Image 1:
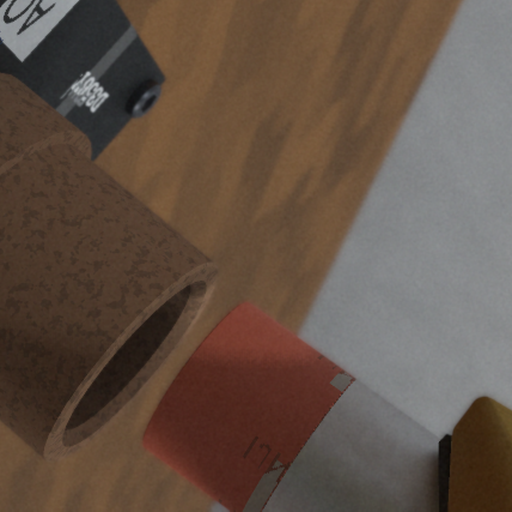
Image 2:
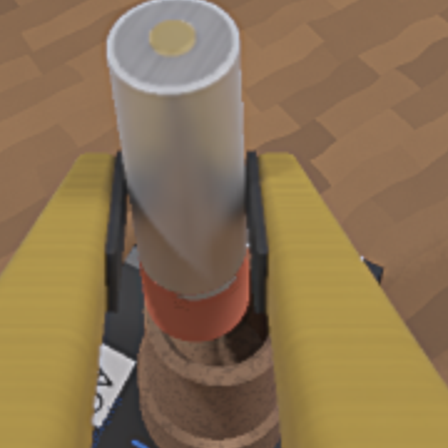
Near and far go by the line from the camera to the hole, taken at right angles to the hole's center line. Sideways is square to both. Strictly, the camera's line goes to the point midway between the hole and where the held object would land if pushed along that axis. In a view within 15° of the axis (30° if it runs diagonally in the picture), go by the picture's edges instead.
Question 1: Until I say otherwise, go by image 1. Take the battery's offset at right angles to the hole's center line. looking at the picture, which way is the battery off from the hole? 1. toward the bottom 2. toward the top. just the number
2
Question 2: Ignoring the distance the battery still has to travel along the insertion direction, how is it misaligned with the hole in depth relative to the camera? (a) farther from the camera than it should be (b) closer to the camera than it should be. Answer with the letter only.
b
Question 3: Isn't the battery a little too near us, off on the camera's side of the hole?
Yes
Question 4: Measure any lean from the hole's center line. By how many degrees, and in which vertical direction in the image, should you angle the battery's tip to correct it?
4° up
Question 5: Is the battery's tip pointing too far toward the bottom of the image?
Yes
